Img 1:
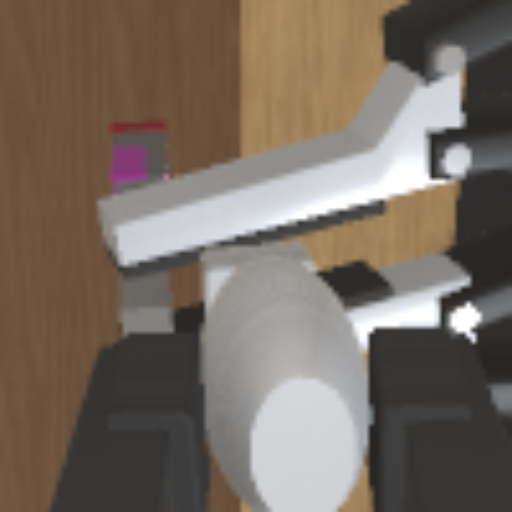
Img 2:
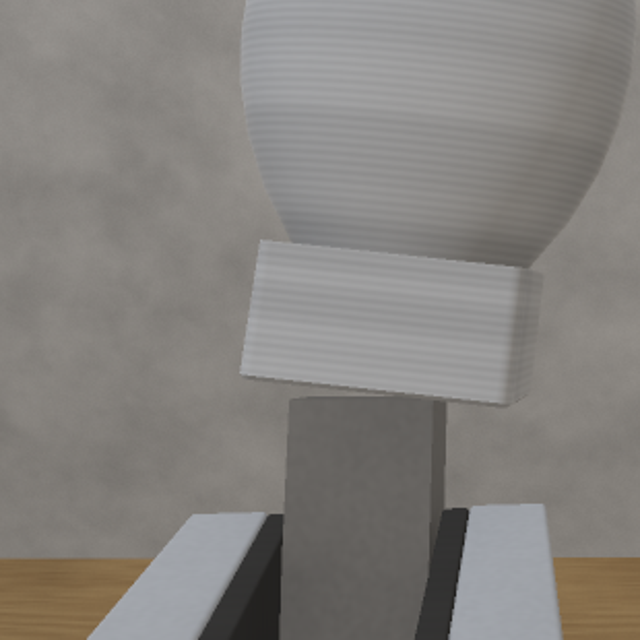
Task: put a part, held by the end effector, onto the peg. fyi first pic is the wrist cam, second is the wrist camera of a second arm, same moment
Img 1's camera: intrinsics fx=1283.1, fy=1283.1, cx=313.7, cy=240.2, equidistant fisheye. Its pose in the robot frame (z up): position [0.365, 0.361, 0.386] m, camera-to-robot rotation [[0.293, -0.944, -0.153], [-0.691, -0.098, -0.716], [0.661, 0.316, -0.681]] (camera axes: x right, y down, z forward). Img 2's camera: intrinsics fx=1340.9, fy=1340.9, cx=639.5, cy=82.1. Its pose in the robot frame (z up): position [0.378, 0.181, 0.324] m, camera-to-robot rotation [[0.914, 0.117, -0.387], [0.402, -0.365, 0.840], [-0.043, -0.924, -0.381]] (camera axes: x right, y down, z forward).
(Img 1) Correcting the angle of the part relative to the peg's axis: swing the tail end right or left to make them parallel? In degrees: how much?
2° left

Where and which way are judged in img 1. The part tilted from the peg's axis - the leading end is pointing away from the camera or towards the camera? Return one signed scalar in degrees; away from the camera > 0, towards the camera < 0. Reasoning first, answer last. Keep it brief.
If it were straight, the part would be seen about 27° from end-on
It's seen about 21° from end-on
Its tail end leans 27 - 21 = 6° towards the camera, so its leading end points away from the camera
Answer: 6

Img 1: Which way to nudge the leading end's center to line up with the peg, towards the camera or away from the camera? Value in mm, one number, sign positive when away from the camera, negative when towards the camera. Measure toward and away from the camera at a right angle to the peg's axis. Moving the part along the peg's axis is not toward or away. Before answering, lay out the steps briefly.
Img 1: leading end at (255,310), peg at (149,345)
Img 2: leading end at (393,388), peg at (370,397)
Let g be the gap along the axis, d the offset away from img 1's camera, and s the offset to the right in img 1
s ≈ 14.6 mm
In img 1 it looks -3.9 mm out along the axis: 0.47 g + 0.88 d - 0.08 s = -3.9
In img 2 it looks 0.6 mm out along the axis: 1.0 g + 0.01 d - 0.04 s = 0.6
Solving: g = 1.2 mm, d = -3.8 mm
Answer: 3.8

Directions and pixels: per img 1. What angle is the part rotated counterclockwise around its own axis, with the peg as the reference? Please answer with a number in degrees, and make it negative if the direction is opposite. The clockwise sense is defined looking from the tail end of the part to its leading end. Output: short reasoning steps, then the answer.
Across its leading end, its midline runs from (204,314) to (306,306)
Matched to the peg, that would run from (204,314) to (306,306)
So it's rolled about 0°
Answer: 0
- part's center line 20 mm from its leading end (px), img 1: (275,368)
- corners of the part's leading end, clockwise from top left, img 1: (200,248), (304,240), (309,369), (208,378)
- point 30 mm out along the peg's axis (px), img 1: (155,470)
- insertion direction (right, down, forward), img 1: [-0.14, -0.39, 0.91]
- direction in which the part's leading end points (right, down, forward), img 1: [-0.16, -0.29, 0.94]
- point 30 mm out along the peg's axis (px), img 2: (383,32)
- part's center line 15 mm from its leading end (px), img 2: (421,174)
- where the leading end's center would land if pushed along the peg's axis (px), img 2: (392,405)
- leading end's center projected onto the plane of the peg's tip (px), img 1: (254,306)
